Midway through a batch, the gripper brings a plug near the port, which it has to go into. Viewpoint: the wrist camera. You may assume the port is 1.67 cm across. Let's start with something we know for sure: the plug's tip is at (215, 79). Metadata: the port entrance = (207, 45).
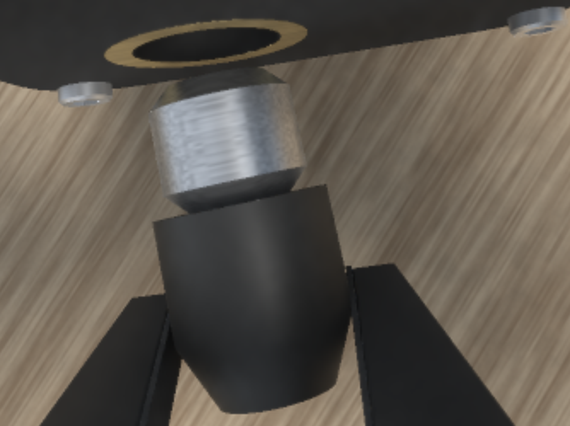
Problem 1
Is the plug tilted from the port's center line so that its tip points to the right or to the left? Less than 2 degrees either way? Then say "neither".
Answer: left
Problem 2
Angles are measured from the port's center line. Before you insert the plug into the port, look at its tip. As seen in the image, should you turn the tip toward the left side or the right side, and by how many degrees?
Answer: The right side, 4.6 degrees
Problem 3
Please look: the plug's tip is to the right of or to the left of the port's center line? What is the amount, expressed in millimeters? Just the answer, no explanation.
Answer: 0.5 mm right
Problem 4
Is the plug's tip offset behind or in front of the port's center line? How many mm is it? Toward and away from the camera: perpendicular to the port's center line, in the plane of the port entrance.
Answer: 2.5 mm behind
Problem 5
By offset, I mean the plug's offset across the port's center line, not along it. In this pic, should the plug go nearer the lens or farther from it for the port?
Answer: Nearer
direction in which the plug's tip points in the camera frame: [-0.21, -0.96, 0.19]
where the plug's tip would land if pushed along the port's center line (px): (211, 49)
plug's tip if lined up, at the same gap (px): (210, 76)
